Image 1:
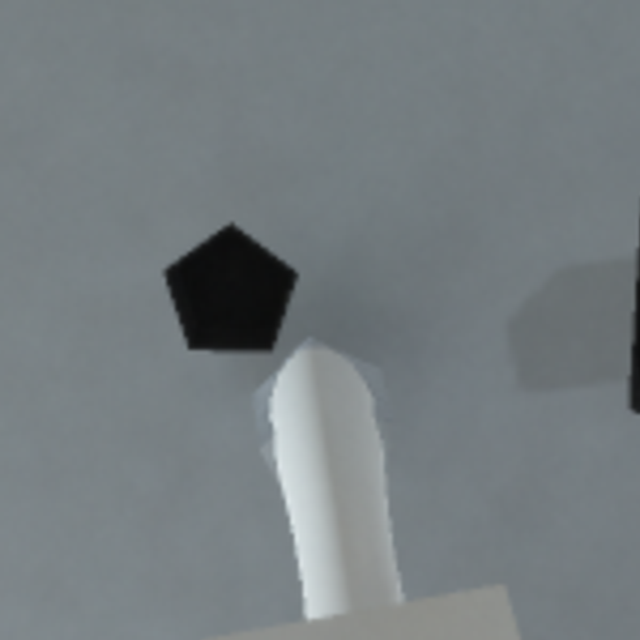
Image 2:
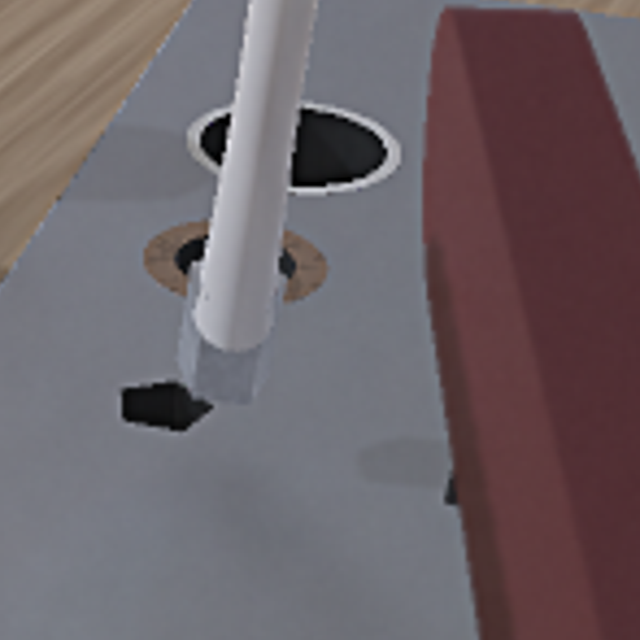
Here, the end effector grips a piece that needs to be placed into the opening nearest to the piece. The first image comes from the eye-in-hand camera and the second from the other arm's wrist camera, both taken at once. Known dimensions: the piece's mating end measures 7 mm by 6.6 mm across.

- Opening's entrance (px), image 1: [230, 294]
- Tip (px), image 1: [320, 399]
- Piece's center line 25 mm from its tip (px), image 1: [350, 580]
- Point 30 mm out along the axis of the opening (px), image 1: [191, 453]
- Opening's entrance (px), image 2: [163, 405]
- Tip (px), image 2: [222, 379]
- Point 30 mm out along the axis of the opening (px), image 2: [185, 43]
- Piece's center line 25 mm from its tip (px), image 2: [270, 81]
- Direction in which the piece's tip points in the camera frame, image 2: [-0.10, 0.88, 0.46]
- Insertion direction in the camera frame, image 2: [-0.03, 0.92, 0.39]
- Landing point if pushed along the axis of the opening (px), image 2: [217, 446]
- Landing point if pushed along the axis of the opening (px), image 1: [323, 371]
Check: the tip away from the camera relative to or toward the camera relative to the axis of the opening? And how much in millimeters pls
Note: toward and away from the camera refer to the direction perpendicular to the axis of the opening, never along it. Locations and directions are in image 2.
Toward, 5 mm
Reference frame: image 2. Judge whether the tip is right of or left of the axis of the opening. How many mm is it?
Right, 4 mm
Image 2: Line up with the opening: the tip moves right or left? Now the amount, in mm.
Left, 4 mm
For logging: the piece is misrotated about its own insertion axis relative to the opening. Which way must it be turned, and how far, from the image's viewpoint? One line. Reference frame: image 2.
clockwise 11 degrees
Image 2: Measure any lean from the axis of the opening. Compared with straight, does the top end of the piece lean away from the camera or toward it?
toward
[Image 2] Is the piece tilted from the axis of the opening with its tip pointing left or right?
Left
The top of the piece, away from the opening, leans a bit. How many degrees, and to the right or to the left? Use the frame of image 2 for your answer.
4° to the right
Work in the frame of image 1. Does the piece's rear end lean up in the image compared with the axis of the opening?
No
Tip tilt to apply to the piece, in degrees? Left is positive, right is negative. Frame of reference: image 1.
-5°
